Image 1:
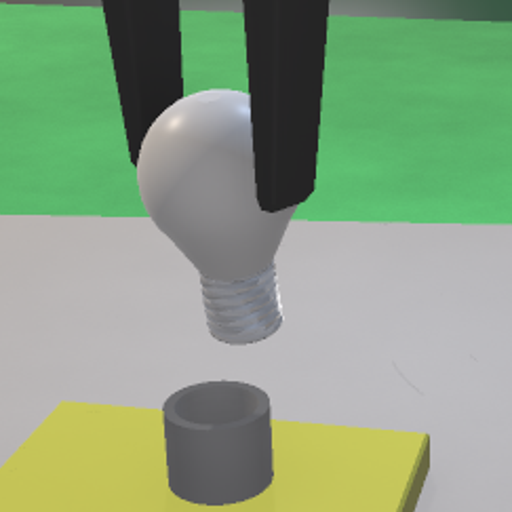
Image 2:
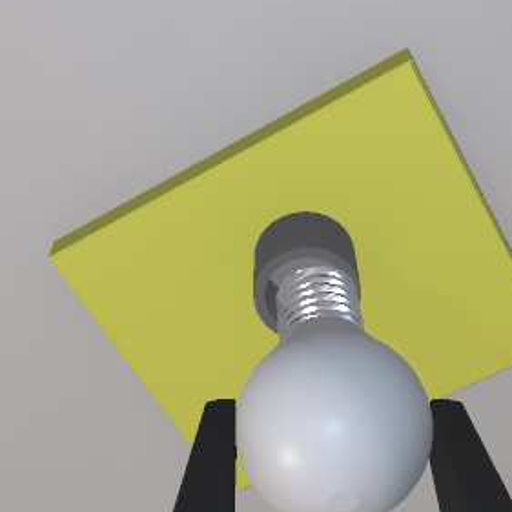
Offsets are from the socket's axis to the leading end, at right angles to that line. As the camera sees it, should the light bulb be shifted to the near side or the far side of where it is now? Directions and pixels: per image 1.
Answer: the near side
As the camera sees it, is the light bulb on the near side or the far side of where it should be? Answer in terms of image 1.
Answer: the far side
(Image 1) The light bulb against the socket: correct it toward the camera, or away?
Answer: toward the camera
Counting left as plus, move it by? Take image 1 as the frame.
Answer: 5 mm
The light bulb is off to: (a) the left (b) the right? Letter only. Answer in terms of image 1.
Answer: b
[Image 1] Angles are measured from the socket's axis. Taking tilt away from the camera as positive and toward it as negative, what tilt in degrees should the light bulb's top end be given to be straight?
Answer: +8°
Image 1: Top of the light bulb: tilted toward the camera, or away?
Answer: Toward
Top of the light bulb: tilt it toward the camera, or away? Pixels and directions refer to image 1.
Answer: Away
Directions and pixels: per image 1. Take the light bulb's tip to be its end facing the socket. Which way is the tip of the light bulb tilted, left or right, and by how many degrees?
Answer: Right, 5 degrees
